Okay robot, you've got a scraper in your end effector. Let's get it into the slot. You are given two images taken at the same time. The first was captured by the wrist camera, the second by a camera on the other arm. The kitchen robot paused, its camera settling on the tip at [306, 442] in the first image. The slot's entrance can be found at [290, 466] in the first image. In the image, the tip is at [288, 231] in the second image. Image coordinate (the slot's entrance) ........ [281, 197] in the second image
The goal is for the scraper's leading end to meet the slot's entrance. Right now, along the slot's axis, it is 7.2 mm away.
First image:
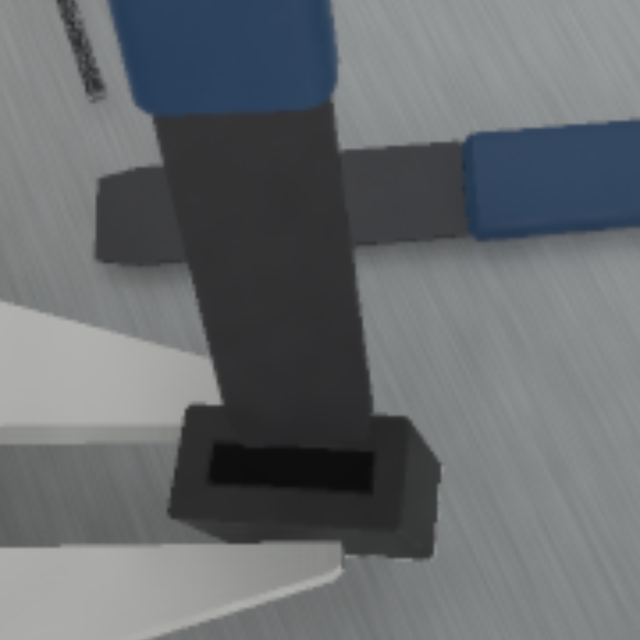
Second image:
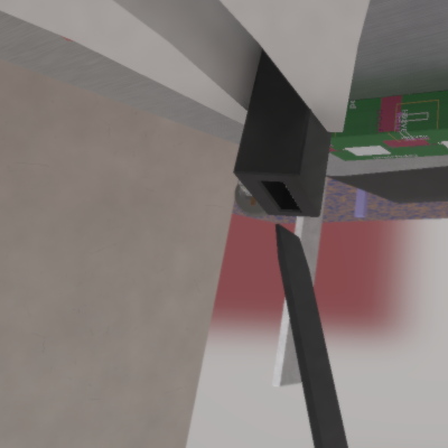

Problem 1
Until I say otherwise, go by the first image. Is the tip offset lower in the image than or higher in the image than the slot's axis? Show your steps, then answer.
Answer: Tip at [306, 442], slot at [290, 466]
Gap along the axis ≈ 7.2 mm
Pushed straight in, it lands at [315, 449]
Its miss has a component of 16.4 px toward the top of the picture
Scale that way ≈ 8.11 px/mm
Offset = 16.4 / 8.11 = 2.0 mm
So: higher
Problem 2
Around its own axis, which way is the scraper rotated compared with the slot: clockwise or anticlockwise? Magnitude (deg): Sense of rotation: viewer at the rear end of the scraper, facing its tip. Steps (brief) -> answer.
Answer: Across its tip, its midline runs from [245, 445] to [366, 439]
Matched to the slot, that would run from [247, 438] to [365, 445]
So it's rolled about 7° anticlockwise
So: anticlockwise, 7°
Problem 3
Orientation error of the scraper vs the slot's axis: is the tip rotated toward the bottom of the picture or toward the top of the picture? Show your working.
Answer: Tip at [306, 442]
50 mm back along its center line: [262, 210]
If it were straight, that would be at [224, 371]
The difference has a component of 168.2 px toward the top of the picture
At about 9.64 px/mm, that's 168.2 / 9.64 = 17.4 mm
Its rear end leans asin(17.4 / 50) = 20° that way, so its tip points toward the bottom of the picture
So: down
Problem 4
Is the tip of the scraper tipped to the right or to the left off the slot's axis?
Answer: left
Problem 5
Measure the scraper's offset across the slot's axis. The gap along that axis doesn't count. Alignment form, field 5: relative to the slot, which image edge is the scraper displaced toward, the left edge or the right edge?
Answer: Right edge
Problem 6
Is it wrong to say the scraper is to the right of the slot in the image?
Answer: No
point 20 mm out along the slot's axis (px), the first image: [261, 444]
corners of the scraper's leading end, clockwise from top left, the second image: [275, 224], [278, 223], [299, 237], [296, 238]
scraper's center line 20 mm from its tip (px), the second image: [305, 317]
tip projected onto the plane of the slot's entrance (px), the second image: [292, 202]
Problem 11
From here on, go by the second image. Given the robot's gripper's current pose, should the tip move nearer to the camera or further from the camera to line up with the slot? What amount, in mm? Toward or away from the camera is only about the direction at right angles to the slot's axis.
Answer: nearer, 2.4 mm
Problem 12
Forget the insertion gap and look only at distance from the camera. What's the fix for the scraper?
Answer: Move it toward the camera.
